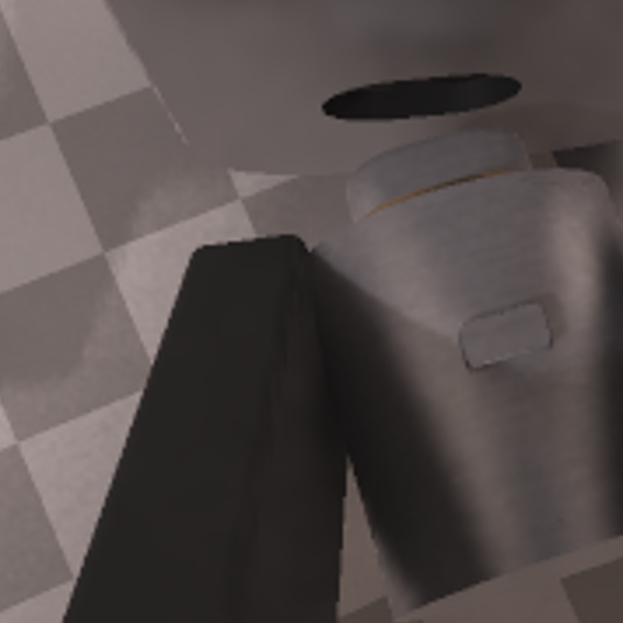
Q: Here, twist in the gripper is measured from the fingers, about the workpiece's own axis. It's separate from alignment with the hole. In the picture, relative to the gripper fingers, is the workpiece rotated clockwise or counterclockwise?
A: It's rotated clockwise.

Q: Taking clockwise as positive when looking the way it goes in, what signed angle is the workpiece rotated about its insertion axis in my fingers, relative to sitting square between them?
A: 4°

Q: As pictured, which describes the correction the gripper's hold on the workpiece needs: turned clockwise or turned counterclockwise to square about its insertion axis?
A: It needs to be turned counterclockwise.

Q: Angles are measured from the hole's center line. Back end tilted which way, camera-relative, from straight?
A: Toward the camera.

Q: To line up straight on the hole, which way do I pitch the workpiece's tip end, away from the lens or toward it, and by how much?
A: Toward the lens, 12°

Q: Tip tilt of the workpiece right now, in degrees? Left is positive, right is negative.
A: +9°
